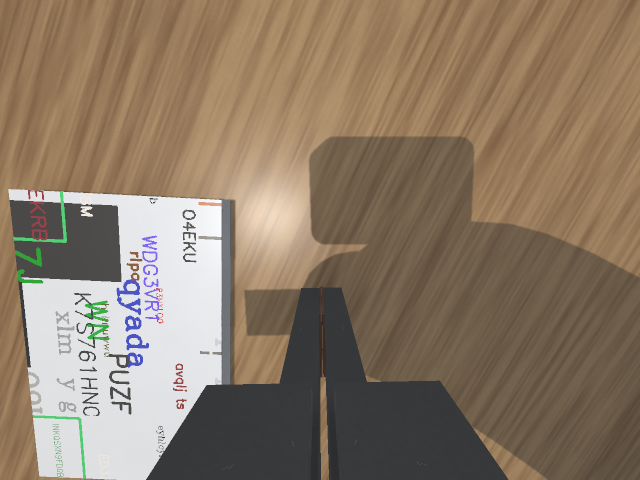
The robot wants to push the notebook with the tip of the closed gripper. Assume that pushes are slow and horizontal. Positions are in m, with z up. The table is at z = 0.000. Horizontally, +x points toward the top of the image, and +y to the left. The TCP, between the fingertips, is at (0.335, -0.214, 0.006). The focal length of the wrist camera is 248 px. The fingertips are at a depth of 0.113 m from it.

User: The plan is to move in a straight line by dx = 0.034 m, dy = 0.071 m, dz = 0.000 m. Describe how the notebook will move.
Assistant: It slides, and turns counterclockwise by about 25° (seen from above).

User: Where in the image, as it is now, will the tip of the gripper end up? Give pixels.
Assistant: (158, 237)

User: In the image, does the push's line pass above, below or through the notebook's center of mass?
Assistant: Above it

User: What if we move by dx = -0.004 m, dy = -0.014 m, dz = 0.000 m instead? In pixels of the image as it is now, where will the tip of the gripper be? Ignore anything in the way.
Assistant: (351, 319)

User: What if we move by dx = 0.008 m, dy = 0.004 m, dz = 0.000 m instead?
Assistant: (311, 295)

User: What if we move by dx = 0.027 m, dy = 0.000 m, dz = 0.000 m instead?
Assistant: (321, 253)
